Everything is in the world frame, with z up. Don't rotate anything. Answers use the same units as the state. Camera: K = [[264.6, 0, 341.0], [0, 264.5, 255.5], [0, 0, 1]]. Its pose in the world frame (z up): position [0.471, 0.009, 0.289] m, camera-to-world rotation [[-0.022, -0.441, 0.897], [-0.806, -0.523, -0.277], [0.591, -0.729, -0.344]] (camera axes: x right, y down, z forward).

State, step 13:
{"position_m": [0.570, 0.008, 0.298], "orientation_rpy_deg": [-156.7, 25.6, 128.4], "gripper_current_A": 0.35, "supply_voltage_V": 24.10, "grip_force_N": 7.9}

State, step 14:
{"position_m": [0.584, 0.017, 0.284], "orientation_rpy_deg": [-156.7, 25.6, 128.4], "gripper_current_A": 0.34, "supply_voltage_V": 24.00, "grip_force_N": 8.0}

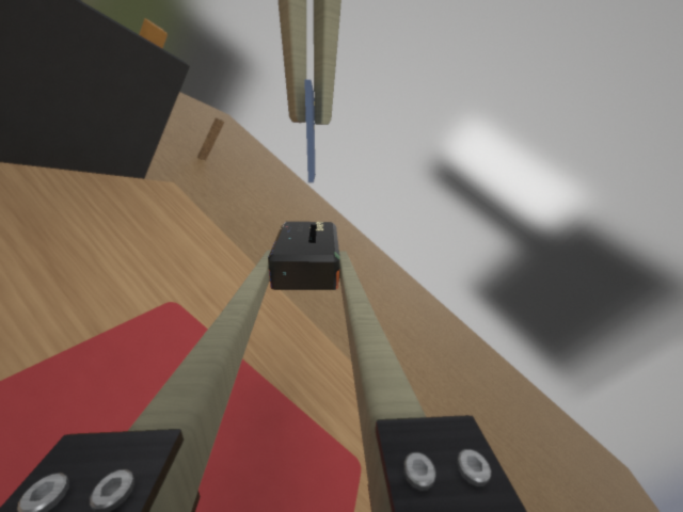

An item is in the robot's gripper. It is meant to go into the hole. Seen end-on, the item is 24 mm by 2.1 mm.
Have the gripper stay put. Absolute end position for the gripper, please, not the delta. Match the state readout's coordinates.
[0.584, 0.017, 0.284]
